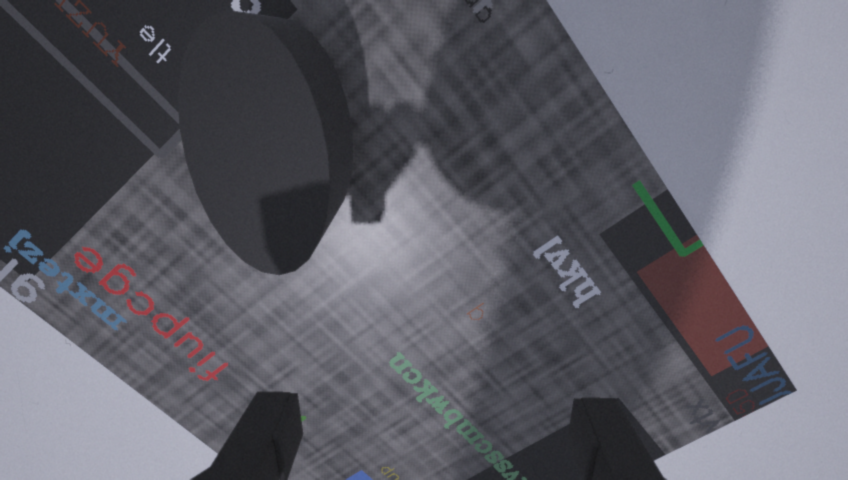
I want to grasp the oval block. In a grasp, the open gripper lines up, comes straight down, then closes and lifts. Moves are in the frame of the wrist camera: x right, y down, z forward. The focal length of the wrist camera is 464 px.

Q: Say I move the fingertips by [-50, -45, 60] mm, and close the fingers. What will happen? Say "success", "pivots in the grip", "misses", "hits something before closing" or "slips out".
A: slips out

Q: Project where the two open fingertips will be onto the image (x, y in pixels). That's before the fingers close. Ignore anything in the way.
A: [218, 249] and [401, 251]

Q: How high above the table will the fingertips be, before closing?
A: 12 mm

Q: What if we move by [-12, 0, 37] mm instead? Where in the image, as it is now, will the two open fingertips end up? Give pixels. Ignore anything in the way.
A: [296, 375] and [505, 379]

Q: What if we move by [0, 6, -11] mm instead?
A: [290, 450] and [582, 457]
